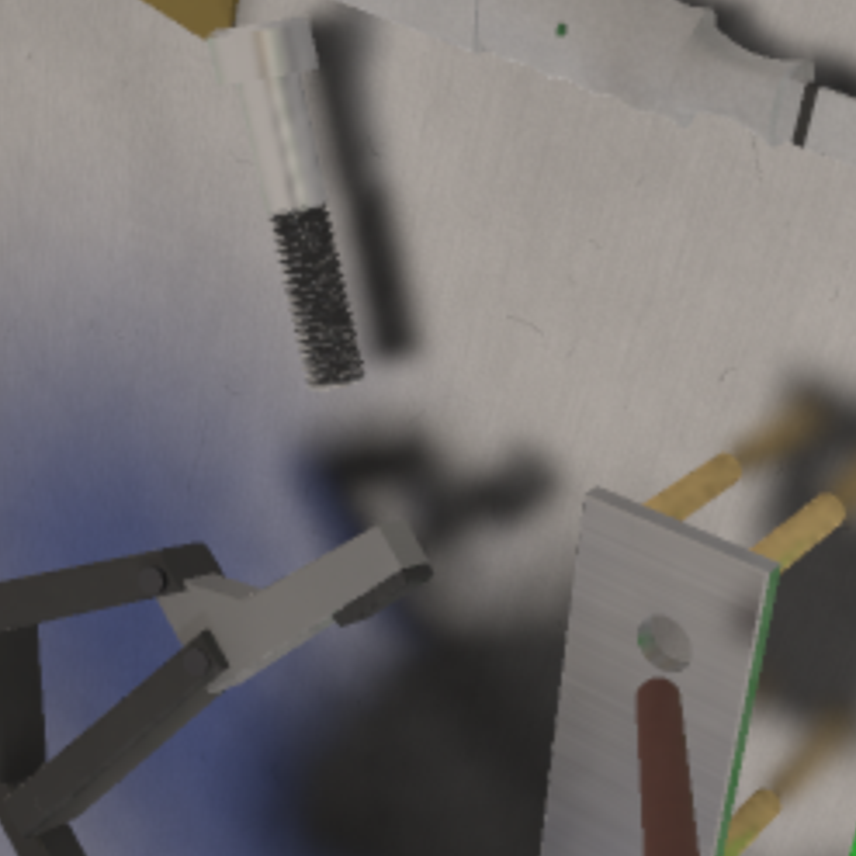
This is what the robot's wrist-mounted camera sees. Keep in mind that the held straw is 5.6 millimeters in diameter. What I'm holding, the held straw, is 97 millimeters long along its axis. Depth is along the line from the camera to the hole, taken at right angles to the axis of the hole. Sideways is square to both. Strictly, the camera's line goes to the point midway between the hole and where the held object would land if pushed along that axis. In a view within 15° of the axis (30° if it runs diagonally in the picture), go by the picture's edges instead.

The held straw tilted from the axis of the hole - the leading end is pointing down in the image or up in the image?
up
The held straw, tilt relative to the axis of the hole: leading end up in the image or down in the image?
up
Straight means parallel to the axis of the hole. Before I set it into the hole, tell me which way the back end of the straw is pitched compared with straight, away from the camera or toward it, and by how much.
Toward the camera by 30°
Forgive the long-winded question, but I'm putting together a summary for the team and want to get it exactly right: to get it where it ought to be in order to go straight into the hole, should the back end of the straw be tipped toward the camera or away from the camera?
Away
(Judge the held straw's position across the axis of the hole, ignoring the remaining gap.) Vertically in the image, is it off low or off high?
Low
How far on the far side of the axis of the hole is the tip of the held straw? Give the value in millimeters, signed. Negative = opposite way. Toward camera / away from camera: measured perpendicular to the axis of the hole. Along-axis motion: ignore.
-3.3
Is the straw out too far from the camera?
No
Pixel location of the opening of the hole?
(664, 644)
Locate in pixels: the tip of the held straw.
(658, 698)
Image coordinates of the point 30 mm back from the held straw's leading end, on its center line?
(667, 812)
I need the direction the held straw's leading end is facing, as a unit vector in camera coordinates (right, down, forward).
[-0.02, -0.28, 0.96]
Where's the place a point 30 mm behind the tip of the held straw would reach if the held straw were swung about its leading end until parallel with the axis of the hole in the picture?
(513, 821)
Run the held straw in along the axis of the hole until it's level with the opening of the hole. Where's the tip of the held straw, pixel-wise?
(702, 660)
